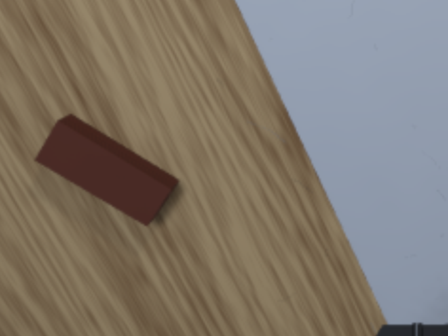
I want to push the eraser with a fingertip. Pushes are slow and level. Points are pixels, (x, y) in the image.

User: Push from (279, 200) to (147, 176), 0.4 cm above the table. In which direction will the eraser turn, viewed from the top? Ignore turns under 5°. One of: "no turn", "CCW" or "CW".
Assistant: no turn
